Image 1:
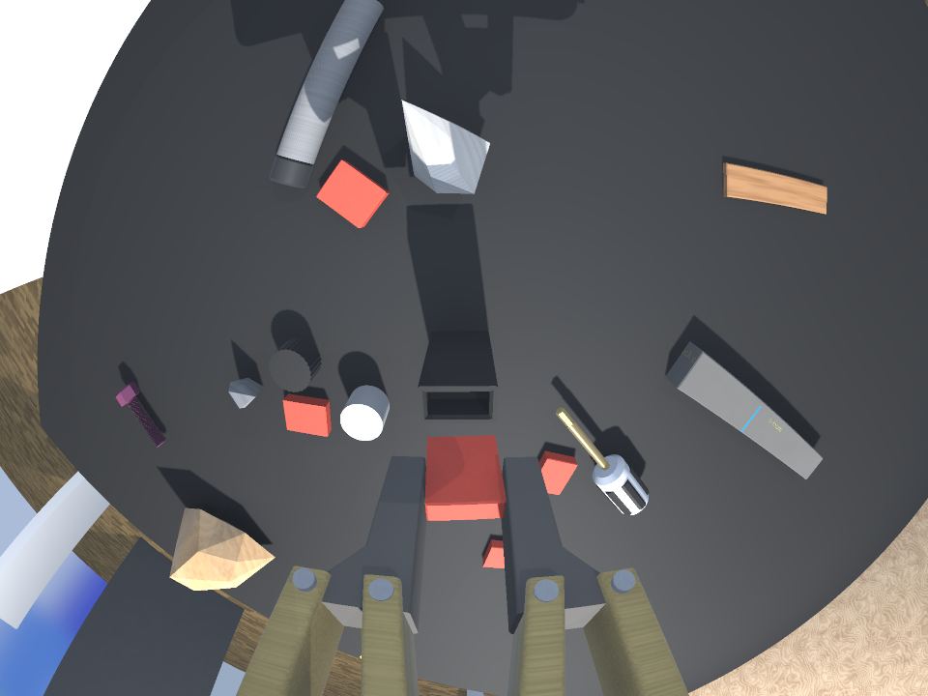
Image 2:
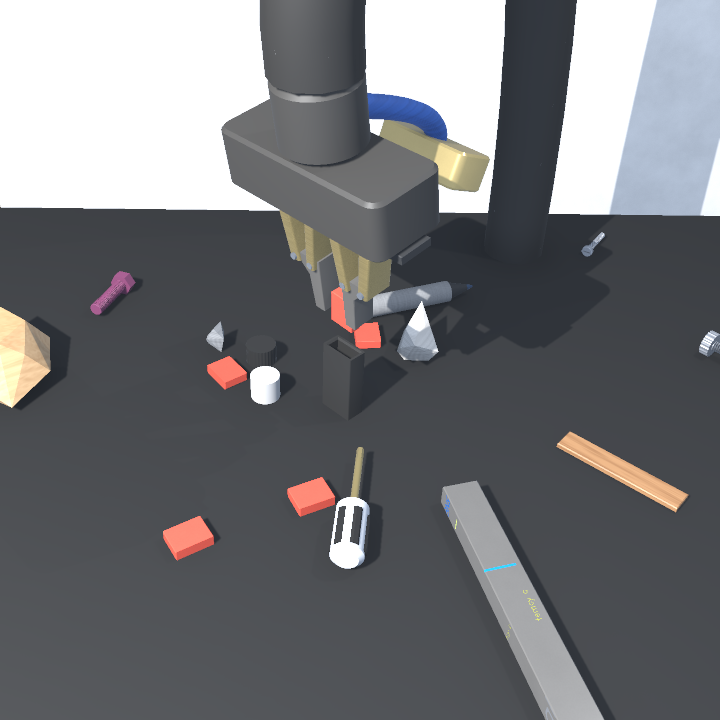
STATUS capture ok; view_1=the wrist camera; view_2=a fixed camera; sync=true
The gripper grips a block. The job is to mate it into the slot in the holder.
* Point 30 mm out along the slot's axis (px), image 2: [345, 310]
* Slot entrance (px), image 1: [458, 405]
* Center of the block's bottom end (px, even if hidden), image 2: [345, 324]
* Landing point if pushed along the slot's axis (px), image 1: [461, 407]
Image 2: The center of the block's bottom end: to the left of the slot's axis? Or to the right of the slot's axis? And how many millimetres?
0 mm
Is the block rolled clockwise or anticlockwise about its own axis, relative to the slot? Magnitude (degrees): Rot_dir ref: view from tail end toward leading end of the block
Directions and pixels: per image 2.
Clockwise, 1°
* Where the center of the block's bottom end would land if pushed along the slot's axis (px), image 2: [344, 349]
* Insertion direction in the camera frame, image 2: [-0.04, 0.79, 0.62]
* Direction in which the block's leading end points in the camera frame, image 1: [-0.05, -0.46, 0.88]
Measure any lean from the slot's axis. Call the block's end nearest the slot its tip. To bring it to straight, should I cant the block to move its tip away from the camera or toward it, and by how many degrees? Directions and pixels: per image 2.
Tip toward the camera, 6°
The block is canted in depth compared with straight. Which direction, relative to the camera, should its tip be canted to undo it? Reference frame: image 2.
Toward the camera
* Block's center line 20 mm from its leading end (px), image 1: [464, 499]
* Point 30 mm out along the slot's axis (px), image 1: [455, 464]
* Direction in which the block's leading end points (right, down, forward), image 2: [-0.01, 0.72, 0.70]
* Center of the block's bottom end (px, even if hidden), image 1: [461, 444]
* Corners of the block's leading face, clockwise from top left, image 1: [429, 437], [493, 435], [492, 450], [430, 452]
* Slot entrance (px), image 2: [343, 347]
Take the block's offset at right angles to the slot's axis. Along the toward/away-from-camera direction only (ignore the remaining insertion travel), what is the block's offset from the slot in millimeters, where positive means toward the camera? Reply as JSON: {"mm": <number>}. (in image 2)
{"mm": 1}
